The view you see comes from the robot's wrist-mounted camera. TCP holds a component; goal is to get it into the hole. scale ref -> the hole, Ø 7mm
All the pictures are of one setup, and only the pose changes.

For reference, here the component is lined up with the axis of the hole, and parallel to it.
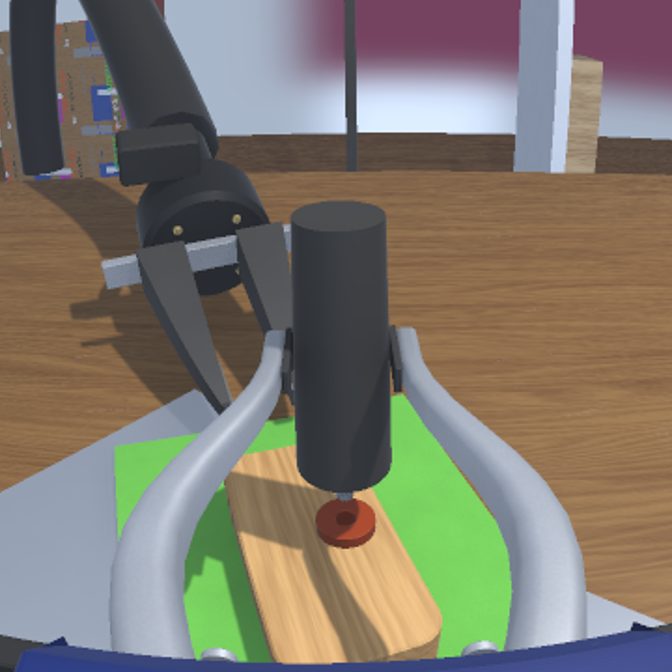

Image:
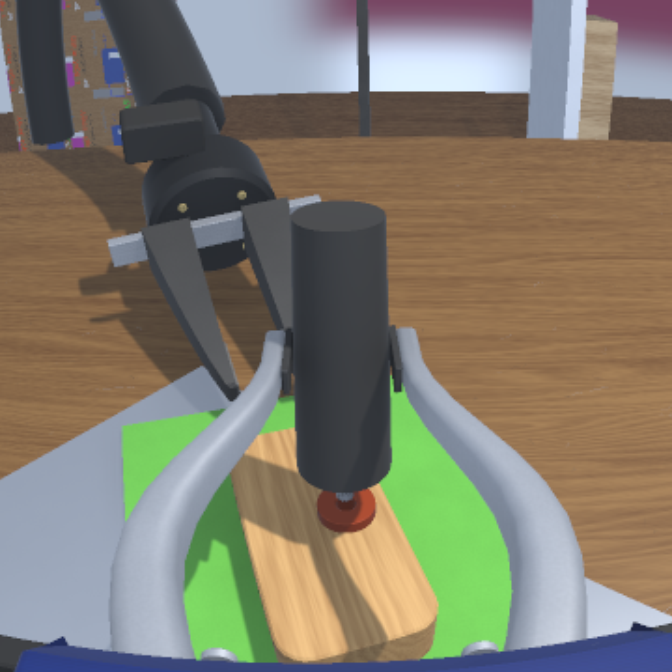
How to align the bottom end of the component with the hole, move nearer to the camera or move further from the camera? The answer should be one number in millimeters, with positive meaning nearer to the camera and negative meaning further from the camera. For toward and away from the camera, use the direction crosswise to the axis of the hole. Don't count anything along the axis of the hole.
-5.3
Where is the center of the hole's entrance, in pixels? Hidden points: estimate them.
(346, 502)
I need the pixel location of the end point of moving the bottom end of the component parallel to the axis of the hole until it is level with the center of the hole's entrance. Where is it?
(345, 513)

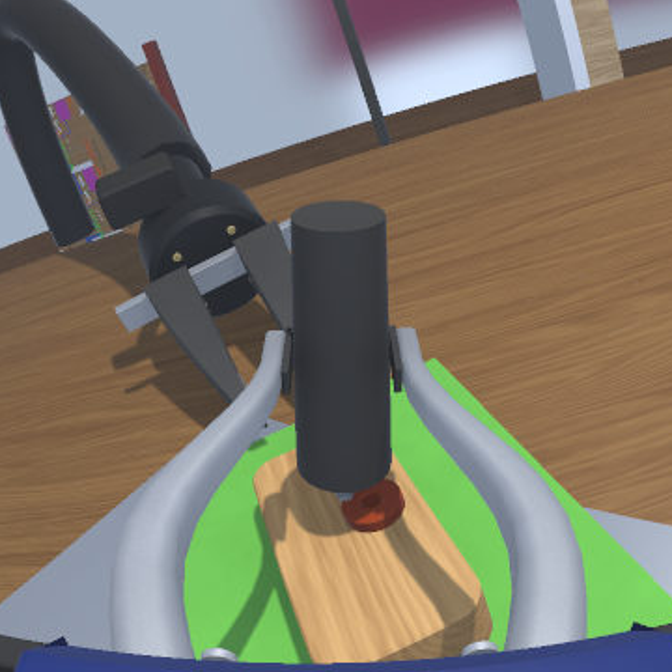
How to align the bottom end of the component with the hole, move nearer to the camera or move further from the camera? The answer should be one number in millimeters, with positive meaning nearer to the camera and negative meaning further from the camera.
5.9
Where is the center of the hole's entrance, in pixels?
(370, 499)
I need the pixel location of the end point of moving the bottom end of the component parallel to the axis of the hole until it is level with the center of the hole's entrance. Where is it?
(345, 497)

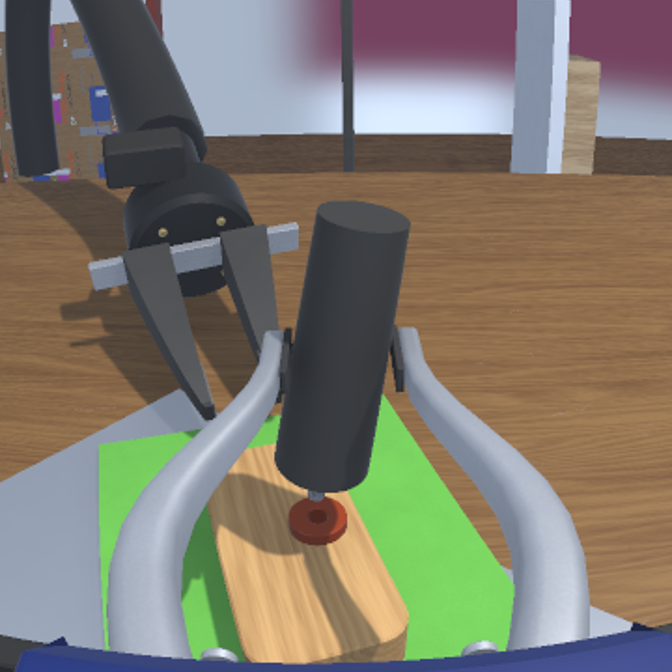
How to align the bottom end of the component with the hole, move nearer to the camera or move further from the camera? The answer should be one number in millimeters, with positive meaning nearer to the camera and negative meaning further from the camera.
-4.4
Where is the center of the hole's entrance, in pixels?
(317, 515)
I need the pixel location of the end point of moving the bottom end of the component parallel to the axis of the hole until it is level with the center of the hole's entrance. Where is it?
(317, 524)

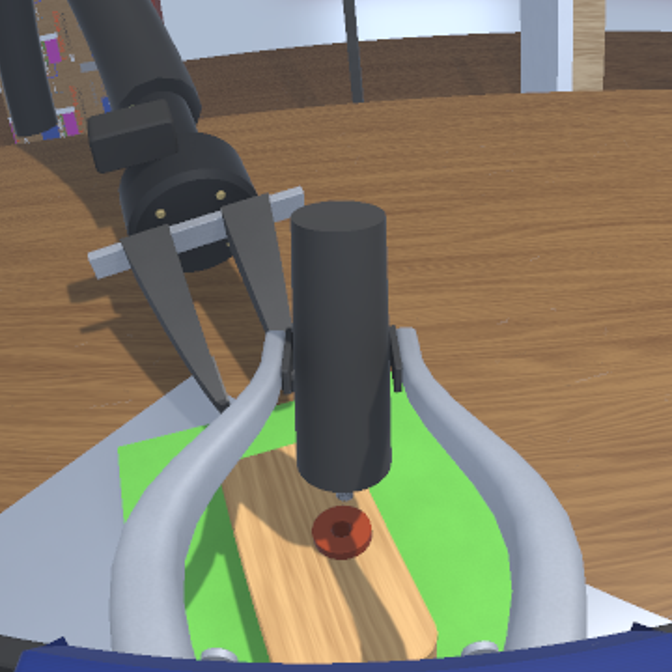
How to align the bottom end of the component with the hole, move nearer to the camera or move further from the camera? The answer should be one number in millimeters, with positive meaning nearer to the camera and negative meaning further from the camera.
3.4
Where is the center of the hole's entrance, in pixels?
(341, 528)
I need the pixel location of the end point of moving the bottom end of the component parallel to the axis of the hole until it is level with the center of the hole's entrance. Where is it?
(348, 518)
